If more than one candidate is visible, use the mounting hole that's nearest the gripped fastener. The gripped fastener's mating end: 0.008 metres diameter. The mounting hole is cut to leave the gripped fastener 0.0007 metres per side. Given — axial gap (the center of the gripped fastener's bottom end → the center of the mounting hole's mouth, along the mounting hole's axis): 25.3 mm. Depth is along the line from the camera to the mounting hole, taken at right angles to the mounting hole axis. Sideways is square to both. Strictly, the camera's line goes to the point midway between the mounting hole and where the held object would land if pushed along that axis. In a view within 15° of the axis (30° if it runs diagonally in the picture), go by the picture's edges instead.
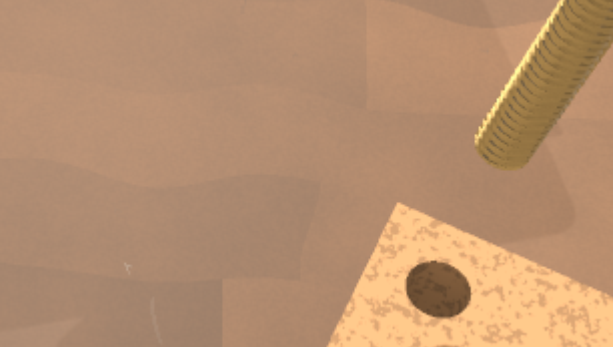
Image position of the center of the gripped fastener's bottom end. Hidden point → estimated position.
[501, 147]
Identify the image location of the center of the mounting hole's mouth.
[438, 289]
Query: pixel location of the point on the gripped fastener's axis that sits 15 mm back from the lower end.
[551, 73]
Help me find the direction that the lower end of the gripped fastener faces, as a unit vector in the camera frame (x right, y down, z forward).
[-0.13, 0.45, 0.88]
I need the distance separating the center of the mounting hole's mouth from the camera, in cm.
24.8 cm
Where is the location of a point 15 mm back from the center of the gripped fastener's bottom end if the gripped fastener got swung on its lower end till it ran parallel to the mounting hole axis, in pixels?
[542, 74]
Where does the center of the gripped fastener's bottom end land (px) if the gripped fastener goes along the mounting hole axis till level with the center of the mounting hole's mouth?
[444, 252]
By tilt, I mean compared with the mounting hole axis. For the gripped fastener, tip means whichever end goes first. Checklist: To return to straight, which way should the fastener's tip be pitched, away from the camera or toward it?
The tip should be pitched 4° away from the camera.
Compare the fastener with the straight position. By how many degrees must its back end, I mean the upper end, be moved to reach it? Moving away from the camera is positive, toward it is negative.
-4°
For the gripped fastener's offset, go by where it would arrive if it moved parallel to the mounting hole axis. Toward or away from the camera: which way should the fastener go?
Toward the camera
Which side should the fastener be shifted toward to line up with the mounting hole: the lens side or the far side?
the lens side
